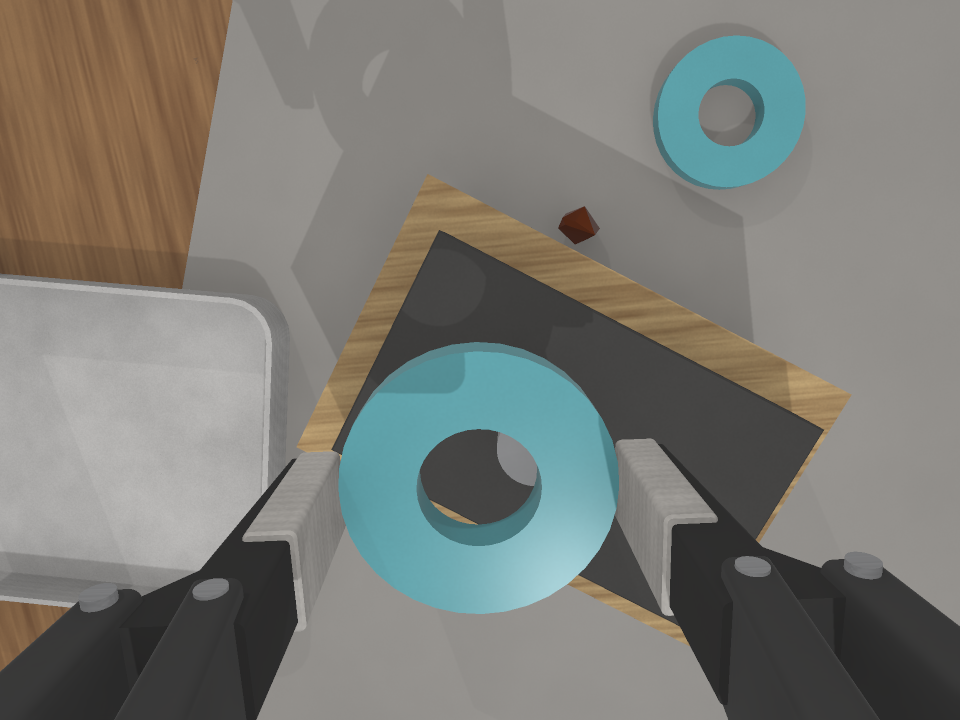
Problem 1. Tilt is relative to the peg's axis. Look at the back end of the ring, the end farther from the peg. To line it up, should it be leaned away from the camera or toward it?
Toward it
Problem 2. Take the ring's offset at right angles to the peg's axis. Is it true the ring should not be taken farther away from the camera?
Yes
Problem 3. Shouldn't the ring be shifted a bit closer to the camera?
Yes
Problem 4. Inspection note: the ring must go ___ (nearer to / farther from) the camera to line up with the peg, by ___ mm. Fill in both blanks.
Nearer to, 1.9 mm
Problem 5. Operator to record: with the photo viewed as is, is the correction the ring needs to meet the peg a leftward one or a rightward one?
Rightward
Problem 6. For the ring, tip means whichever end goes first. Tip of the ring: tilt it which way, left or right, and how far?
4° to the right
